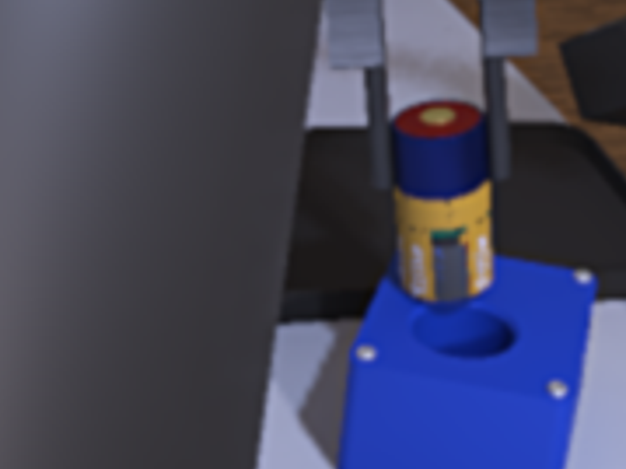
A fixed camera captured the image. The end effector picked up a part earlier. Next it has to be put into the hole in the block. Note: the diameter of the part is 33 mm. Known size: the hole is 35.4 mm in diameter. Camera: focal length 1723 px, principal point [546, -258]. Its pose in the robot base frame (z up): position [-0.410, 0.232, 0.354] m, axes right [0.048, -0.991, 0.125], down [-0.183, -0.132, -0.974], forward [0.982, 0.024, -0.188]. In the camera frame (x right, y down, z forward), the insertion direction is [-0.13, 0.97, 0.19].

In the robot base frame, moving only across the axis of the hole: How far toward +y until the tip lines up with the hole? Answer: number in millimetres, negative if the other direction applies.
-8.6

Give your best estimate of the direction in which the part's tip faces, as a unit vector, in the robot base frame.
[0.03, -0.17, -0.99]

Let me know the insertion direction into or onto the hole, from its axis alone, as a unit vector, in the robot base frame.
[0.00, 0.00, -1.00]

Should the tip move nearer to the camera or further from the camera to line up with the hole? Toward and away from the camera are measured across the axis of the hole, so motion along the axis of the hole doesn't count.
nearer

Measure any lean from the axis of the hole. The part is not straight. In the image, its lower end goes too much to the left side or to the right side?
right

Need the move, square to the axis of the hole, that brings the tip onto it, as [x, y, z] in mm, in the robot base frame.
[-23.7, -8.6, 0.0]

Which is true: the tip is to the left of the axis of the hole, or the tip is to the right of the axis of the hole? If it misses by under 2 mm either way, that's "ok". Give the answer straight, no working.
left

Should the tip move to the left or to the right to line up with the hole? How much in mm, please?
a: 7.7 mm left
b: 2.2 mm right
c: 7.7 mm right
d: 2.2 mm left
c

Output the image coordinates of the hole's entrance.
[463, 327]

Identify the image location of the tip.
[447, 277]

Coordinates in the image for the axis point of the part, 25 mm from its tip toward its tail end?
[443, 212]

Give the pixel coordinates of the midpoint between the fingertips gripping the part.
[441, 177]

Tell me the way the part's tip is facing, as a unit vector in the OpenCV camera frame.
[0.05, 0.98, 0.21]

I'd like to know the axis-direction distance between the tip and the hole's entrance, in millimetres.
5.0

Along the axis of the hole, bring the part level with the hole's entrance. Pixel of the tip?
[446, 289]
